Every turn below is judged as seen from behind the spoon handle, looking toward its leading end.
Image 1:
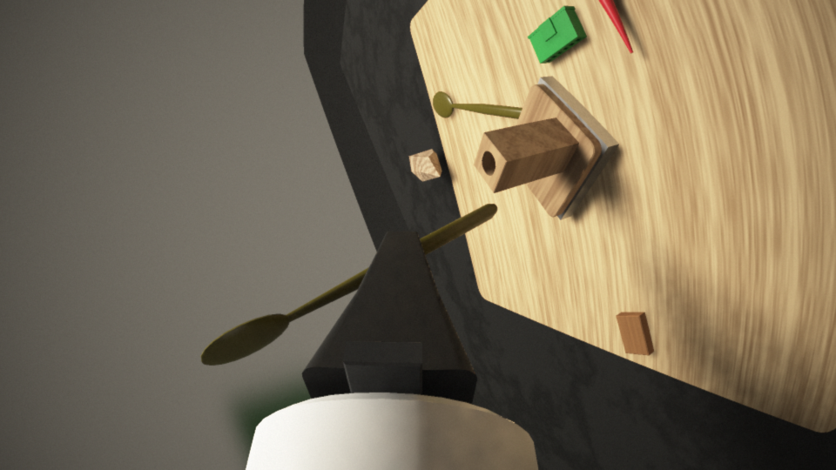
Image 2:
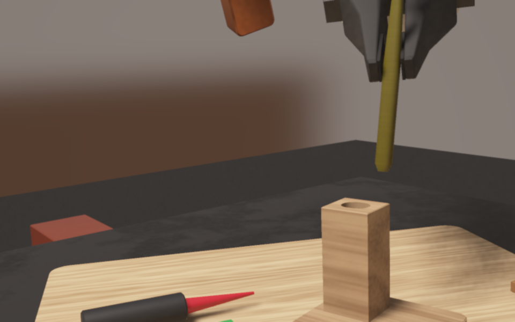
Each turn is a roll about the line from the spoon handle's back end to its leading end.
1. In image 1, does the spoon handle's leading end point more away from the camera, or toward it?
away
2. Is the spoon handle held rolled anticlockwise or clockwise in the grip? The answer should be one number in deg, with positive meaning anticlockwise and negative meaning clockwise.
-20
